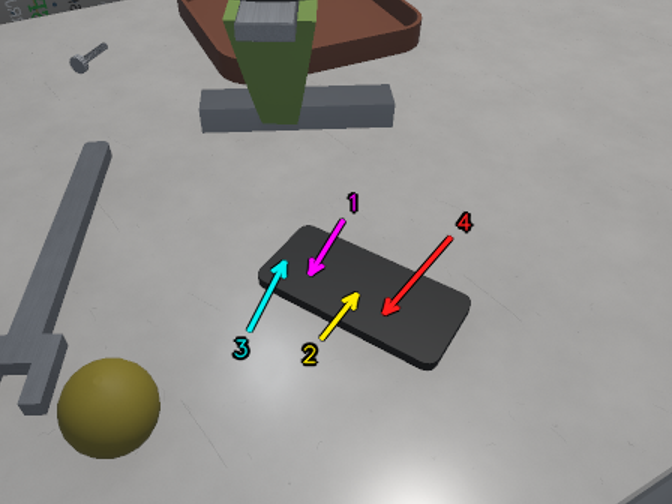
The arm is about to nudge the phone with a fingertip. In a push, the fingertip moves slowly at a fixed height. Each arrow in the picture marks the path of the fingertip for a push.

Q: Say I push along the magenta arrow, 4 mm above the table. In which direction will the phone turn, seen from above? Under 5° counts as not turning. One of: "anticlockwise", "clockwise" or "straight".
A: anticlockwise
